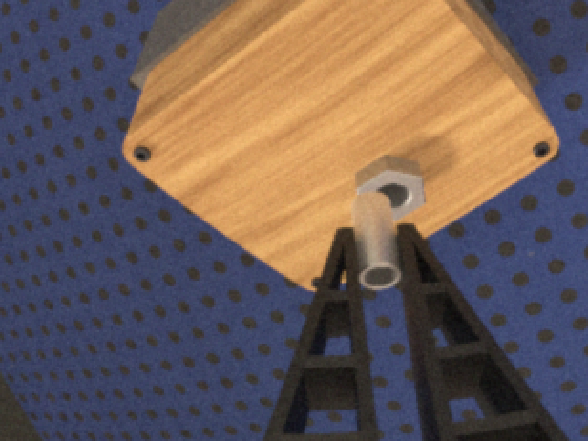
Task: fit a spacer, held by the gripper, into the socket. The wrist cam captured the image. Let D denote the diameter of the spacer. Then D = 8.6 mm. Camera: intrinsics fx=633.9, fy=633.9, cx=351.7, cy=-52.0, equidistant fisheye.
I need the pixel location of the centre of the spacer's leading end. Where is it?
(370, 205)
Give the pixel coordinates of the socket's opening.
(391, 197)
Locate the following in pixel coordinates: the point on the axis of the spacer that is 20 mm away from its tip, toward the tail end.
(379, 275)
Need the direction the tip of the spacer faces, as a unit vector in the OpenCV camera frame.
[-0.07, -0.38, 0.92]
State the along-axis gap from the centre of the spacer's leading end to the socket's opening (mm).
14 mm
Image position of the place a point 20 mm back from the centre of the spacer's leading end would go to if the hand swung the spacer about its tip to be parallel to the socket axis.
(379, 275)
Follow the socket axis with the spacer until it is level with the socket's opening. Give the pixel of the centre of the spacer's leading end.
(365, 163)
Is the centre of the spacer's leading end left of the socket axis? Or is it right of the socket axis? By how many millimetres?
left, 5 mm
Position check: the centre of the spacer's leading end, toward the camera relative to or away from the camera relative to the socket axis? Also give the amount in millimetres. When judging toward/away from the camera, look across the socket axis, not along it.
toward, 13 mm
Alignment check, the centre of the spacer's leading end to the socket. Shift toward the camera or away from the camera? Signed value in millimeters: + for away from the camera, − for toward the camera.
+13
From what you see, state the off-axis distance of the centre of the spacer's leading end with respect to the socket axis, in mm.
14 mm
